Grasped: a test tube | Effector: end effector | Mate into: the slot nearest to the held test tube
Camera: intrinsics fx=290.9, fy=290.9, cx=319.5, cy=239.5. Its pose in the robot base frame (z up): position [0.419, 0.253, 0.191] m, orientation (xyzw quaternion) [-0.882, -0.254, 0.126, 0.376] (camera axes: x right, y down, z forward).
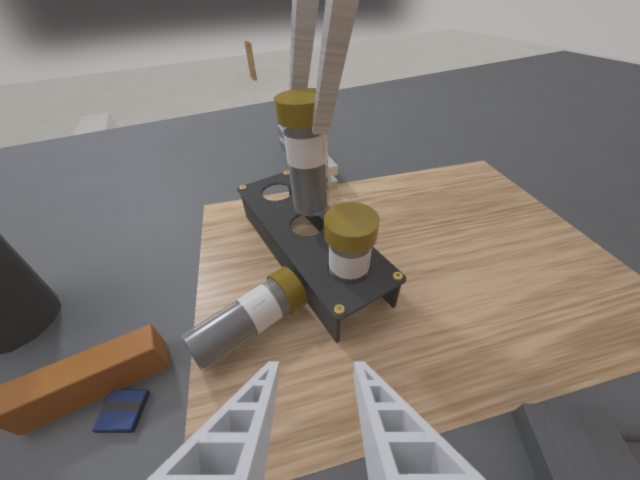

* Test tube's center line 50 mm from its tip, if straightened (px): (308, 145)
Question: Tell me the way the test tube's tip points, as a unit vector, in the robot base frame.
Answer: [0.04, -0.01, -1.00]
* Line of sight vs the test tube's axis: 55°
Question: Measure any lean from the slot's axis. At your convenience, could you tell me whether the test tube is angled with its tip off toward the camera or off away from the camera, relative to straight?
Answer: Toward
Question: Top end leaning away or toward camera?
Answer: away
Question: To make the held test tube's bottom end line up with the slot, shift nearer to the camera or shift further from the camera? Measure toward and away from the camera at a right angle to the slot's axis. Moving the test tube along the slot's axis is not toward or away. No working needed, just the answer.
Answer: Further
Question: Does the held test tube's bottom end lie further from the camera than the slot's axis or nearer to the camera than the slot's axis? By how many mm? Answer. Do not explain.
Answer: Nearer, 3.7 mm
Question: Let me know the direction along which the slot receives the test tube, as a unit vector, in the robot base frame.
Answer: [0.00, 0.00, -1.00]
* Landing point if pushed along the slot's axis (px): (313, 226)
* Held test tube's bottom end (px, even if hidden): (312, 206)
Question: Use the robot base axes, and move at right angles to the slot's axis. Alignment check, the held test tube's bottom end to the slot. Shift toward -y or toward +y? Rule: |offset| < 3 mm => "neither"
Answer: neither
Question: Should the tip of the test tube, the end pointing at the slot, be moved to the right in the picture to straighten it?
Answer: No
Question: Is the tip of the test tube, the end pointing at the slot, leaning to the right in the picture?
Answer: Yes
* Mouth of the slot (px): (307, 223)
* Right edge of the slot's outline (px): (324, 222)
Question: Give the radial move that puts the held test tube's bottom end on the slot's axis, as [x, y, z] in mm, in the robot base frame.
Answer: [-5.9, 0.2, 0.0]
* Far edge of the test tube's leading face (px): (311, 197)
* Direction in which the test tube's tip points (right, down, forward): [0.06, 0.75, 0.66]
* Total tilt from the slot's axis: 2°
